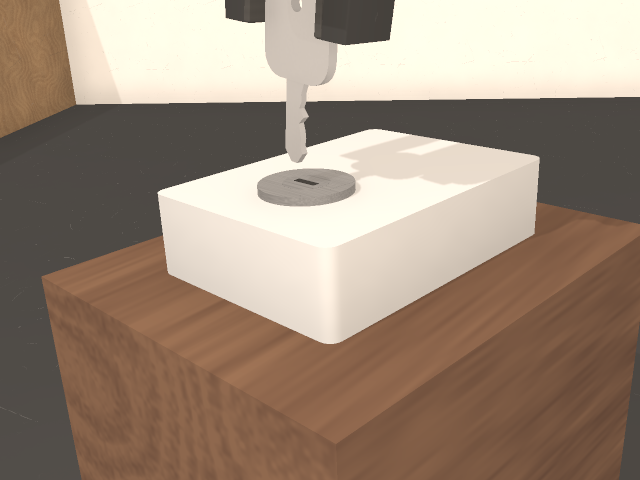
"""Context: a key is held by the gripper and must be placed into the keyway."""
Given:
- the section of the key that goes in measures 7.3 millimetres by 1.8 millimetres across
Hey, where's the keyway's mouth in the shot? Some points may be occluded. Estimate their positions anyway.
(306, 182)

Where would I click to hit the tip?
(296, 161)

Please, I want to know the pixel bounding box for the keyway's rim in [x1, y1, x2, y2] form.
[292, 178, 320, 185]

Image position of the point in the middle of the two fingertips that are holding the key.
(303, 28)

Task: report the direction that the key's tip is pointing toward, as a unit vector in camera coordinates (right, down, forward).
[-0.04, 0.90, 0.44]

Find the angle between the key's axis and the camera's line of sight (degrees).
70°

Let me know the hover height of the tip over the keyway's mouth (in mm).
6.6 mm

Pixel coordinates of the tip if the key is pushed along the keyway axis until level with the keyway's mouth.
(298, 184)

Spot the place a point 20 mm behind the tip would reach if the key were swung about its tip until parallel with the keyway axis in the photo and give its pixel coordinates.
(292, 86)

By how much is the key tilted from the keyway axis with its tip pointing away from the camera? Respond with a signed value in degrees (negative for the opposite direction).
5

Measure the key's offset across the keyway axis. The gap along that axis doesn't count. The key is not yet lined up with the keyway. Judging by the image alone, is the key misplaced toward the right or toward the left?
Toward the left

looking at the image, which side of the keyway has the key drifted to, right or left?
left

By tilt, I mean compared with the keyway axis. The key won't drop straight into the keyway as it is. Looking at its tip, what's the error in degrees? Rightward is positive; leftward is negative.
-4°

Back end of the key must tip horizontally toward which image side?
Left

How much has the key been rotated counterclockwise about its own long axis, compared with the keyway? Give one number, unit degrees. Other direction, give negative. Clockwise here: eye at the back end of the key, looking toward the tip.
-2

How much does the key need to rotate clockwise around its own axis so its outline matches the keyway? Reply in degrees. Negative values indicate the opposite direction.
-2

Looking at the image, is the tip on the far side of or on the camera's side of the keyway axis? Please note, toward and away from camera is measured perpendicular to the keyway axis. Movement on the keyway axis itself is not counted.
camera's side

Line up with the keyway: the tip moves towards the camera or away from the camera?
away
